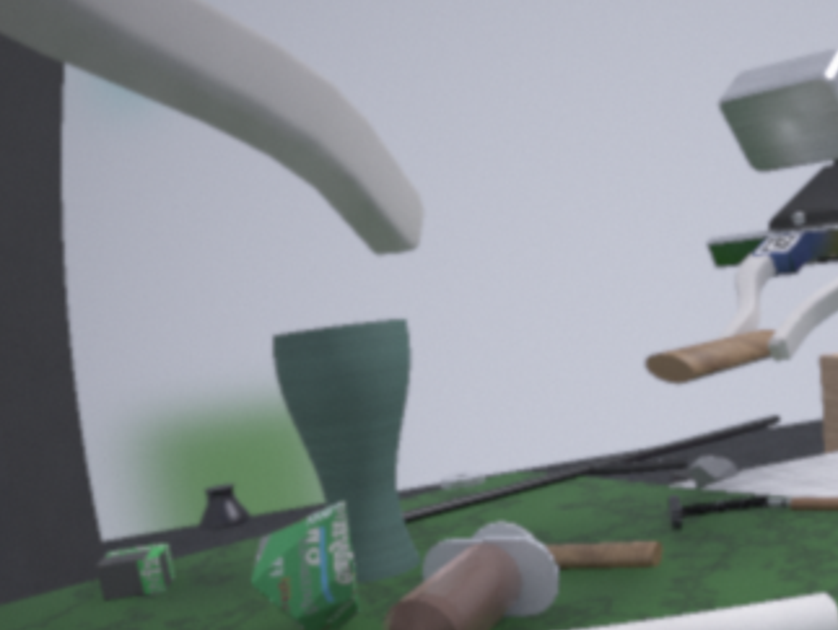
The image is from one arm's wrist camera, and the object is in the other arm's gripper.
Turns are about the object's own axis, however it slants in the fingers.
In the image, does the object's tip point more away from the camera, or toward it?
toward
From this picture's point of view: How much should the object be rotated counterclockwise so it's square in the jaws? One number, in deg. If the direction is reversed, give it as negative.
16
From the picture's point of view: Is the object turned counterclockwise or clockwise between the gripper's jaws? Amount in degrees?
clockwise, 16°
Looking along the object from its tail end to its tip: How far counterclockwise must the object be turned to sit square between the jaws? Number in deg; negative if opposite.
-16
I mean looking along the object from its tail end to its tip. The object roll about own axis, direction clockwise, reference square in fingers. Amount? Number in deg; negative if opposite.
-16
